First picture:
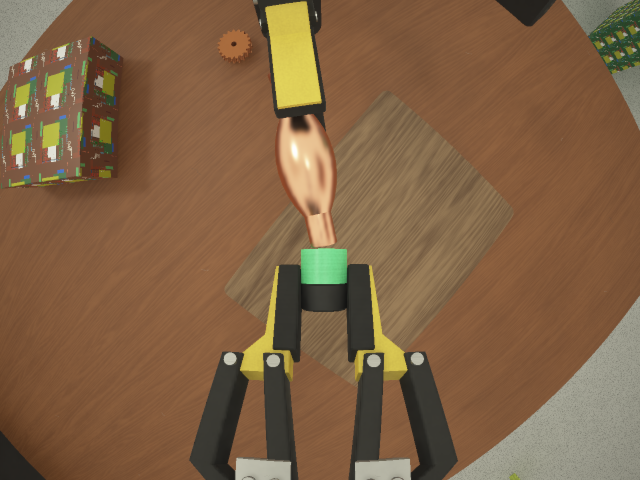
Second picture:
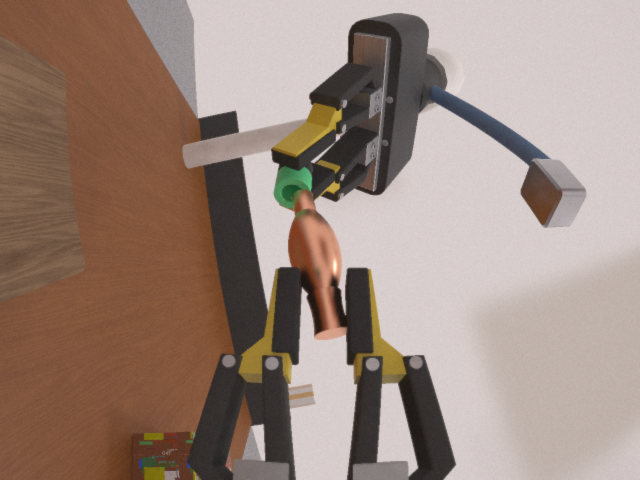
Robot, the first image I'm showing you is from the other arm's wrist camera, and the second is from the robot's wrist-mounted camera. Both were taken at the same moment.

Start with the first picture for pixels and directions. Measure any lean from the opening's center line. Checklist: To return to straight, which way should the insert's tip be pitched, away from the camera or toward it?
The tip should be pitched 12° toward the camera.

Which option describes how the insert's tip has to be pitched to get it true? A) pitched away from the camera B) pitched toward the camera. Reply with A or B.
B

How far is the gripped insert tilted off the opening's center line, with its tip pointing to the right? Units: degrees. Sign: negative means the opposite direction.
12

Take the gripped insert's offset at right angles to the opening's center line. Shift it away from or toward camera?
Away
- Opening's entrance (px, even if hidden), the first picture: (323, 249)
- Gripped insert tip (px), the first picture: (324, 244)
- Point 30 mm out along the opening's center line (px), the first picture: (323, 176)
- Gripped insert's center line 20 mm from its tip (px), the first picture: (312, 193)
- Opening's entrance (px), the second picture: (292, 194)
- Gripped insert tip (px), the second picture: (302, 196)
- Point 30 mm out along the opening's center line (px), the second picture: (287, 237)
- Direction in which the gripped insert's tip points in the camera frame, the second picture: [-0.20, -0.83, 0.52]
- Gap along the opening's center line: 1.8 mm
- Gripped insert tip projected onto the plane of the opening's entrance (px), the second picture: (302, 193)
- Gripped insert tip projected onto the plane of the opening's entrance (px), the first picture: (324, 249)
